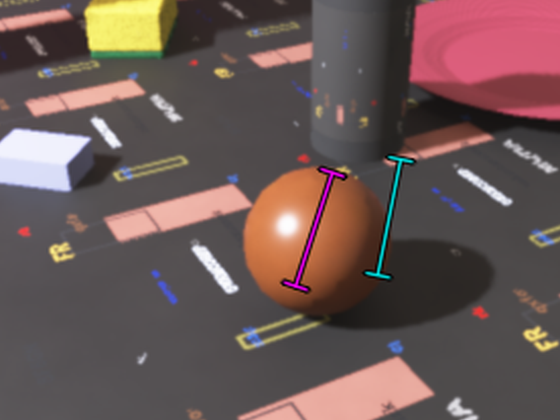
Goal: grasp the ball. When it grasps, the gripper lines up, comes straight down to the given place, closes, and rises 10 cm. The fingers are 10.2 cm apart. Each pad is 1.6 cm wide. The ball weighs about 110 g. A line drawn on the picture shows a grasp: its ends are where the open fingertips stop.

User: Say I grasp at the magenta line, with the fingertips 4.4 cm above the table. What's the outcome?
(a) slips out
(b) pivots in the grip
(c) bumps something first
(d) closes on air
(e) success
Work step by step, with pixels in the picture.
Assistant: Open fingertips: (295, 286) and (332, 172)
Way in: clear.
The fingers overlap it by 2.7 cm from their tips.
Width at the pads: 6.8 cm
Once gripped, the pads press on it about 10° from head-on.
Weight: about 110 g
Center of mass: (317, 241), 0.2 cm horizontally from the middle of where it's gripped
The pads can hold that.
Answer: e
